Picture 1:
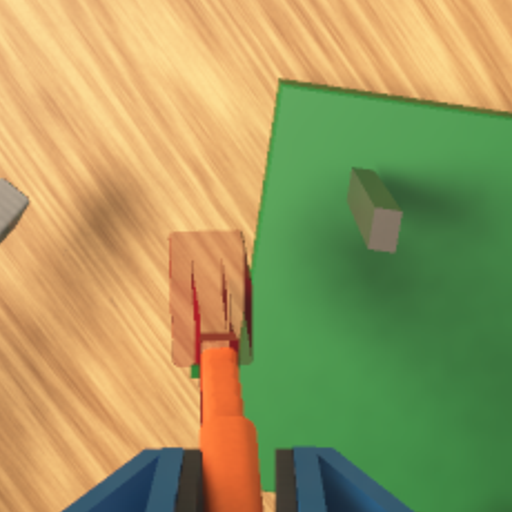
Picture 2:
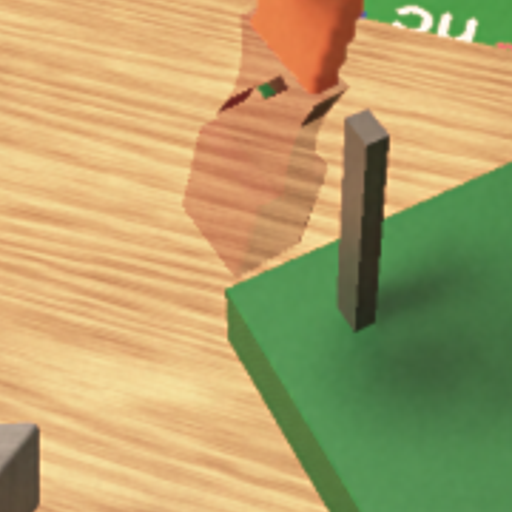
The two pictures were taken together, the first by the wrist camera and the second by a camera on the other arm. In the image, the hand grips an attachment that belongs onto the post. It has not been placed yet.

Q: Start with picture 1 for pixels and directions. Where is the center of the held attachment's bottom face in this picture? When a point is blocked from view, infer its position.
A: [206, 270]
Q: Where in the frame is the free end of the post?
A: [385, 230]
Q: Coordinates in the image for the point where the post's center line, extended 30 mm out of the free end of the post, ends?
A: [410, 275]
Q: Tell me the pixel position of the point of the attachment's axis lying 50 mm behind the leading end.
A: [228, 471]
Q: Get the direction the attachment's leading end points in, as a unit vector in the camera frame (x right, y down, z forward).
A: [-0.06, -0.39, 0.92]
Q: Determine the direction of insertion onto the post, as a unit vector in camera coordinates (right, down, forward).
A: [0.02, -0.18, 0.98]
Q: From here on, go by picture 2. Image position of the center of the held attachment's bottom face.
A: [241, 223]
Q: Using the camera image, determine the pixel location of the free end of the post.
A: [367, 126]
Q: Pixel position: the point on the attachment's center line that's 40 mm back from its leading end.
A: [306, 10]
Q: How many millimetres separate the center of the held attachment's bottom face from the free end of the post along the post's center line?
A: 3 mm
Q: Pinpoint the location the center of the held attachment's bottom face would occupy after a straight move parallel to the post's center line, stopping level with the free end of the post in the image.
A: [241, 236]
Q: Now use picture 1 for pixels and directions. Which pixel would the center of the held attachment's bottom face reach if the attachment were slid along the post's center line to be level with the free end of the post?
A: [207, 267]
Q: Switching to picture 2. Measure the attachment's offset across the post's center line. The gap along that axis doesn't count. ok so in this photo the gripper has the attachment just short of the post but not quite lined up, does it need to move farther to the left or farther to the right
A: farther to the right
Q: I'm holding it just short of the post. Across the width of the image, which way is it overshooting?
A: To the left.
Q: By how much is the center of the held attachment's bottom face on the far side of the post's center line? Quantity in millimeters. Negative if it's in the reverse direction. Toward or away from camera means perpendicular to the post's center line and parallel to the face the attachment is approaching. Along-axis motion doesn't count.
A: -19
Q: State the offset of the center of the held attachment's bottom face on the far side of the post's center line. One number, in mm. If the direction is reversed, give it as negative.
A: -19
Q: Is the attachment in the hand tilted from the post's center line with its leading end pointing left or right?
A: Left
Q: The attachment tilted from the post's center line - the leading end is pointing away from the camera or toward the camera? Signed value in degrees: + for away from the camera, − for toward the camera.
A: 7
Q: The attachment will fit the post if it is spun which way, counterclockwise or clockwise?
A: clockwise
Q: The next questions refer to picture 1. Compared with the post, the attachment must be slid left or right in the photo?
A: Right
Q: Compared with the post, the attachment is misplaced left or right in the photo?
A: Left
